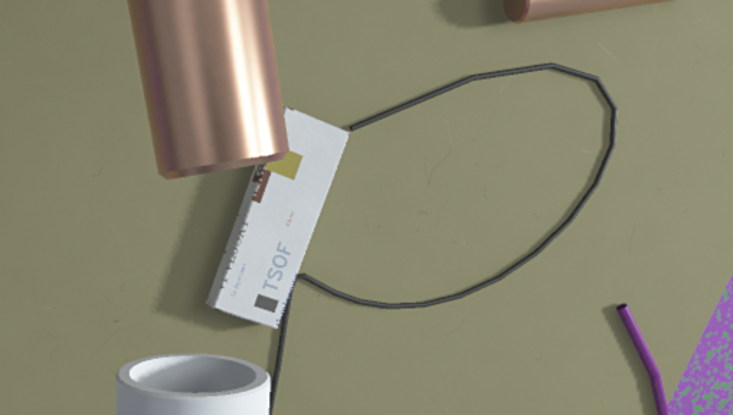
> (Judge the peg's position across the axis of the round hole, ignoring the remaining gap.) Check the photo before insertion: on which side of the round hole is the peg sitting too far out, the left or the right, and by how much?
The right, 4 mm
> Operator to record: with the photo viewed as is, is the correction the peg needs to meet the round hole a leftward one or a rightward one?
Leftward
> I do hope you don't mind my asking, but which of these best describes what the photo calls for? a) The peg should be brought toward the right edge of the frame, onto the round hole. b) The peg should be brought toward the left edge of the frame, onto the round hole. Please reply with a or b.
b
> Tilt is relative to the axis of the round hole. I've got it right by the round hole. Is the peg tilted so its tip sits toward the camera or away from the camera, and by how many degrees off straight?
Tip toward the camera, 3°
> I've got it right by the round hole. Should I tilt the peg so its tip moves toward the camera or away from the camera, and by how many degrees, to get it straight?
Tip away from the camera, 3°
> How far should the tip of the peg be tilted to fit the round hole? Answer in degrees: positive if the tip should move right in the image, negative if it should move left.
-11°
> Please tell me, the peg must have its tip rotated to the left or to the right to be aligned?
To the left.
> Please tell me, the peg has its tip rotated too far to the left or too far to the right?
Too far to the right.
